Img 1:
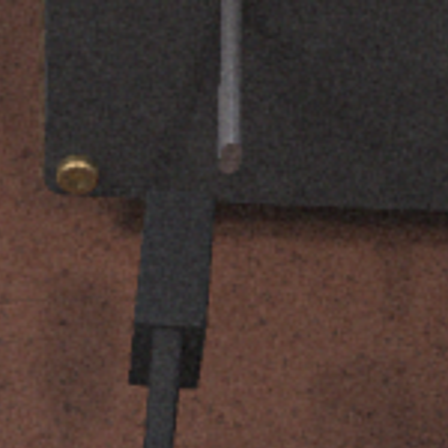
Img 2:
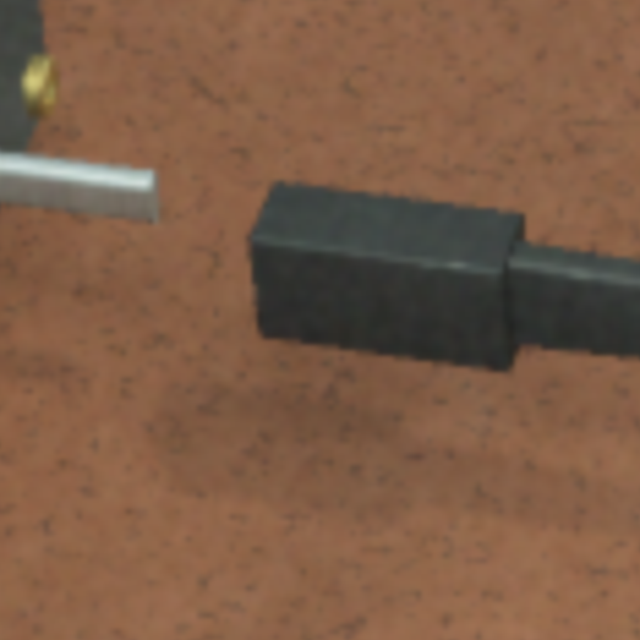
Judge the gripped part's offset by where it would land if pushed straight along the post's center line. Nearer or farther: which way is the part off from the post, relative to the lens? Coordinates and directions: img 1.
Nearer
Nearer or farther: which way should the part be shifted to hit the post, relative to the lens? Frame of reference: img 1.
Farther
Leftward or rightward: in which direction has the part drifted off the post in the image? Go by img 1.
Leftward
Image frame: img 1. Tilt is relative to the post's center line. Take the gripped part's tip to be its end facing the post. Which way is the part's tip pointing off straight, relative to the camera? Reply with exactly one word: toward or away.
away
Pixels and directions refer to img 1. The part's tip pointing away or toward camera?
away
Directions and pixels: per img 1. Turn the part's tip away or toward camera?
toward
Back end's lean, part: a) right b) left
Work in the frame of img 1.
b
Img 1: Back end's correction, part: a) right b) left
a
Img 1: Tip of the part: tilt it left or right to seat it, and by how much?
Left by 2°
